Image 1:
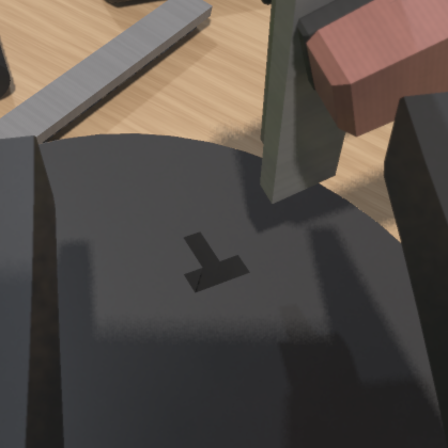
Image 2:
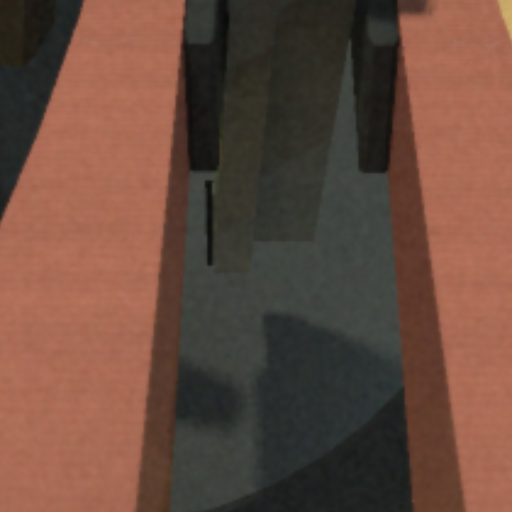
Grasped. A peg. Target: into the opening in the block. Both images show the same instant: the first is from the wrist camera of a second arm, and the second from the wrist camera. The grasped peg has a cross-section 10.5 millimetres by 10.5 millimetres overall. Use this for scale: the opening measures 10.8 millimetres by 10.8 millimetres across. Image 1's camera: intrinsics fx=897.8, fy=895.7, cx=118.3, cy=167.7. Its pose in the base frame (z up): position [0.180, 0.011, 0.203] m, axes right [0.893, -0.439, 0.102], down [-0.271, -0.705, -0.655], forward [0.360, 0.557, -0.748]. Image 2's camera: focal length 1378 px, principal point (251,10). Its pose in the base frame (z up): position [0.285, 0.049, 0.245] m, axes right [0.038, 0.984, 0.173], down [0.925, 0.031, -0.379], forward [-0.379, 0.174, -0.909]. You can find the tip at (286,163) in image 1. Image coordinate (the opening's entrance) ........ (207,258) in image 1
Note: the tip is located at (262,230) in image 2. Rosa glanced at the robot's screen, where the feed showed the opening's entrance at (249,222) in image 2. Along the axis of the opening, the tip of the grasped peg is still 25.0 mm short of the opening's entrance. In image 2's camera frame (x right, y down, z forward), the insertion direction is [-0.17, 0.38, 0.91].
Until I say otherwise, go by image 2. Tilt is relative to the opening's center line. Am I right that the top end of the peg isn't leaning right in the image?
Yes

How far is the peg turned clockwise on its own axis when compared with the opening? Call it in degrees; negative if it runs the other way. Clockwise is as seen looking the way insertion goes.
2

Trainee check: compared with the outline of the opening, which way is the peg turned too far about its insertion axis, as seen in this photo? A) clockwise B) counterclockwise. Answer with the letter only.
A

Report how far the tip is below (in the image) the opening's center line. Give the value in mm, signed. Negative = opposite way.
7.0

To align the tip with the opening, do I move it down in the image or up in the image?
Up

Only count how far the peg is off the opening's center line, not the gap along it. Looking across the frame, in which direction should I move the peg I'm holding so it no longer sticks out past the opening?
To the right.

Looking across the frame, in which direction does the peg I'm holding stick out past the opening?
To the left.

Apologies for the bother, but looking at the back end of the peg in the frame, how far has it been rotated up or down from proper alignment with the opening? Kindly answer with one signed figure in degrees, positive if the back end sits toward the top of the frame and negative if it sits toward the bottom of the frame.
+15°

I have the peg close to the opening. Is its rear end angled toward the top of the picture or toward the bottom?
Top
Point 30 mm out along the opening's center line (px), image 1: (243,138)
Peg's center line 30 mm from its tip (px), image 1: (302,44)
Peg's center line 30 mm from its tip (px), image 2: (282,63)
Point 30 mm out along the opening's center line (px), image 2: (298,154)
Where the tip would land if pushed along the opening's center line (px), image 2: (225,278)
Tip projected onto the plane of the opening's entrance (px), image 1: (250,259)

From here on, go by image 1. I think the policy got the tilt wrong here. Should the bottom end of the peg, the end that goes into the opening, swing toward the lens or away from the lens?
toward
